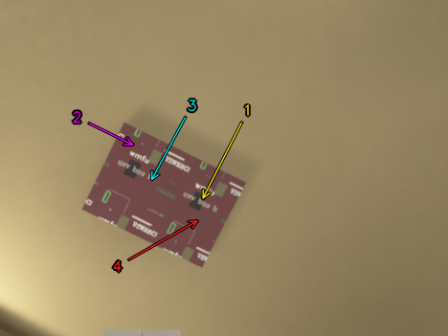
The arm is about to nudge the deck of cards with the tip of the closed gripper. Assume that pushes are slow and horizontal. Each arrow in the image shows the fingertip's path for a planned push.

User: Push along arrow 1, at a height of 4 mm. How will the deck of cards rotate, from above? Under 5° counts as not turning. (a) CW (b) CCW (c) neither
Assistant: a
